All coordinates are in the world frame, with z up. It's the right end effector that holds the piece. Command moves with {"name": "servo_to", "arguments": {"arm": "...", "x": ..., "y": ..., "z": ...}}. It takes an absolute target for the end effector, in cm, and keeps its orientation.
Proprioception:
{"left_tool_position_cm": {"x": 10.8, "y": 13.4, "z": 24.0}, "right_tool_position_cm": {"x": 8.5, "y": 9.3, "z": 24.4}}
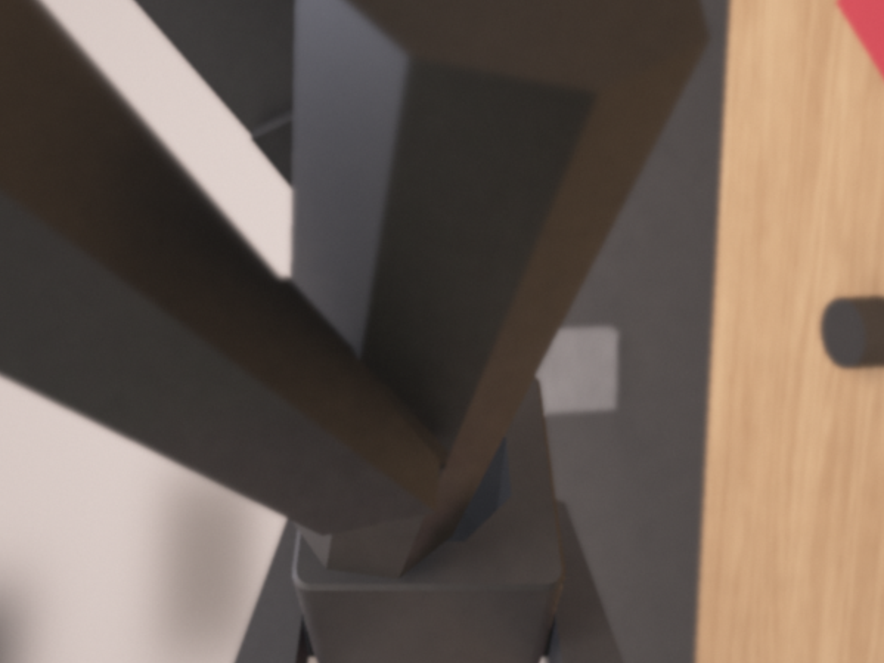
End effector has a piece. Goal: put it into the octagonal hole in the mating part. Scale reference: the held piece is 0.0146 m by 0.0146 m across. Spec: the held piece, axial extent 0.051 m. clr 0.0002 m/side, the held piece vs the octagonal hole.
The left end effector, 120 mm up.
{"name": "servo_to", "arguments": {"arm": "left", "x": 10.8, "y": 13.4, "z": 36.0}}
